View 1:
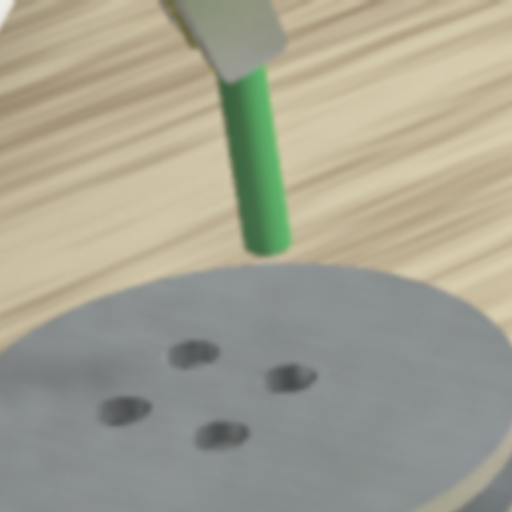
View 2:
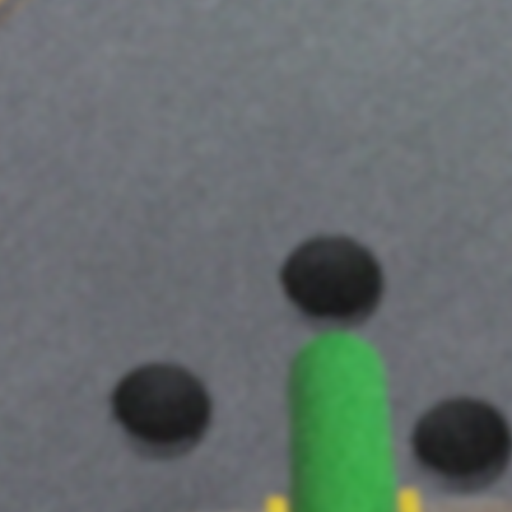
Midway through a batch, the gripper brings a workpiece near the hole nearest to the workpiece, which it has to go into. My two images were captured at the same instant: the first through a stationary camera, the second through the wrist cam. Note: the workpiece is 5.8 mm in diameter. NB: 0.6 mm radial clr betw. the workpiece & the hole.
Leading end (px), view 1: (268, 247)
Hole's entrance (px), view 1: (288, 378)
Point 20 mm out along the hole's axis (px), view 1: (265, 230)
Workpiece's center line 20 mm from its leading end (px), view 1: (243, 91)
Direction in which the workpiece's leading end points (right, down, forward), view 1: [0.04, 0.79, 0.61]
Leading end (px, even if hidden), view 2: (335, 377)
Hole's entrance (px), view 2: (331, 284)
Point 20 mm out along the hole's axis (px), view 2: (336, 390)
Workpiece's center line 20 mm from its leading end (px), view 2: (342, 507)
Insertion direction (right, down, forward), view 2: [-0.04, -0.21, 0.98]
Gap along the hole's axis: 1.8 cm
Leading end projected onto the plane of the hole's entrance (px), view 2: (330, 283)
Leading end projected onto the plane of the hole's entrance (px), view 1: (288, 378)
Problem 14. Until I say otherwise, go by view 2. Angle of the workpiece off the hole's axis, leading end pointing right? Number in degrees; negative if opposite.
0
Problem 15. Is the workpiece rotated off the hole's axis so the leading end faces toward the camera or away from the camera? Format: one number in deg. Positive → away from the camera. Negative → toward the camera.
0
